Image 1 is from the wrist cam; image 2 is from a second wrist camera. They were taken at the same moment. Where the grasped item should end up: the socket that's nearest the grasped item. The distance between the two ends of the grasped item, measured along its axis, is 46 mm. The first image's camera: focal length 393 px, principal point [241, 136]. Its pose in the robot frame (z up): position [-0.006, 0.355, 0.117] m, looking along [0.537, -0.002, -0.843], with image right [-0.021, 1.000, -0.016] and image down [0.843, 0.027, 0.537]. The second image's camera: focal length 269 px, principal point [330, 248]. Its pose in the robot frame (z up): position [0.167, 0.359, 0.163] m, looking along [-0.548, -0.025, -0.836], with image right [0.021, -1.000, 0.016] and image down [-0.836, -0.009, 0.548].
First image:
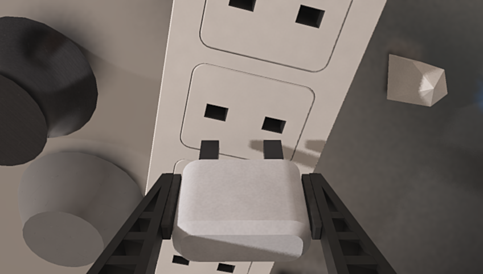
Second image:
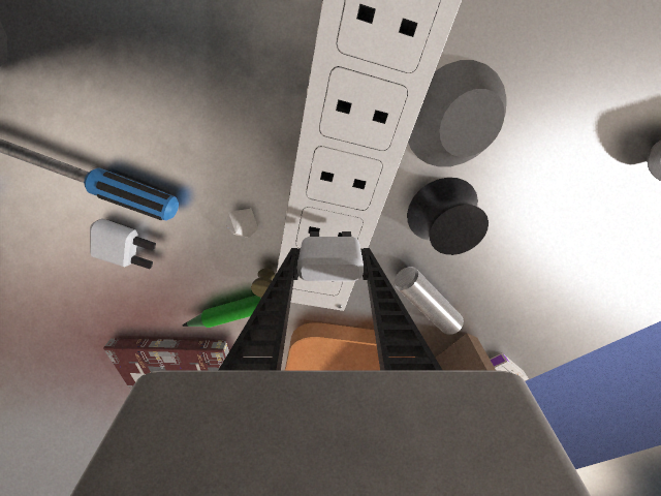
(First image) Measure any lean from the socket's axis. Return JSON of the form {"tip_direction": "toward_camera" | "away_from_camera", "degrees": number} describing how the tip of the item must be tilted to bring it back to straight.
{"tip_direction": "away_from_camera", "degrees": 3}
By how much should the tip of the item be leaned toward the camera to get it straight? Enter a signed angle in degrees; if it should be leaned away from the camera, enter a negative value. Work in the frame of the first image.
-3°
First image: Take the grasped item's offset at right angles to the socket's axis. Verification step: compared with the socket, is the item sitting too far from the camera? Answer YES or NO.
YES
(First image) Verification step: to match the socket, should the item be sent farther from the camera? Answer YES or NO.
NO
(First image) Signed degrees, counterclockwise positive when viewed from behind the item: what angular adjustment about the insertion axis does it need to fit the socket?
-14
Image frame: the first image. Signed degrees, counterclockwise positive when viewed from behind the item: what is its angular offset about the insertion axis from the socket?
+14
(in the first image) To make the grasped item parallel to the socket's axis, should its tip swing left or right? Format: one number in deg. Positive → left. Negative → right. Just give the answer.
-1
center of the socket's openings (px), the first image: [245, 118]
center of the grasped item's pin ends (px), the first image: [241, 143]
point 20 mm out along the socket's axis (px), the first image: [244, 149]
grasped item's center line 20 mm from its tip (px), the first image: [241, 181]
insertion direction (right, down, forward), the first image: [0.02, -0.54, 0.84]
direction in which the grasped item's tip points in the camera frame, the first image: [0.00, -0.58, 0.81]
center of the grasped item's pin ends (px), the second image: [330, 233]
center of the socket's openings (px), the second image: [328, 233]
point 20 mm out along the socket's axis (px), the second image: [328, 248]
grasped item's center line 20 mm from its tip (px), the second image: [330, 248]
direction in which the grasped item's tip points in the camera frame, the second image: [0.00, -0.50, 0.86]
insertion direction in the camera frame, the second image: [-0.02, -0.55, 0.84]
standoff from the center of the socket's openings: 9 mm
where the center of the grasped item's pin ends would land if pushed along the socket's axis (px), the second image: [330, 227]
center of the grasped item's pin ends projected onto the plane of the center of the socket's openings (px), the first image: [241, 130]
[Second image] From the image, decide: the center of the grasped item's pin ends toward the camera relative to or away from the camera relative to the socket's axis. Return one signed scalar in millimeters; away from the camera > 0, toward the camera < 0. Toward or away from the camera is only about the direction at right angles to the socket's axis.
-5
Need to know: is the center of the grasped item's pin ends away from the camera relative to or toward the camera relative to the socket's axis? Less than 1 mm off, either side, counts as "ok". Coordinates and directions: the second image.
toward
